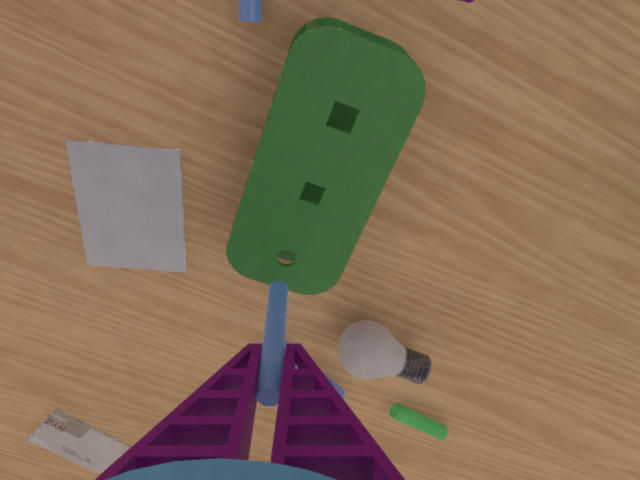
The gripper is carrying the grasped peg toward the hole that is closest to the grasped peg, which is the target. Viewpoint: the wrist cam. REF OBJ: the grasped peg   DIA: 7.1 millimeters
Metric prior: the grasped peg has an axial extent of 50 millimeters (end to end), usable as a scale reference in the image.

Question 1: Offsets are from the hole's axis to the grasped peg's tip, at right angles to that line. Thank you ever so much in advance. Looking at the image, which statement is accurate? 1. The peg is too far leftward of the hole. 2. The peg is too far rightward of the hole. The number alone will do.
1

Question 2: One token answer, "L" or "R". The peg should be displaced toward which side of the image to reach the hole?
R

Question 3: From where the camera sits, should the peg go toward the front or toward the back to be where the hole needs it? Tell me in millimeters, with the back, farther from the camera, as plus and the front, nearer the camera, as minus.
-7.6 mm

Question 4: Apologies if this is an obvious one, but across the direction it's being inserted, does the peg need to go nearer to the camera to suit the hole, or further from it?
nearer
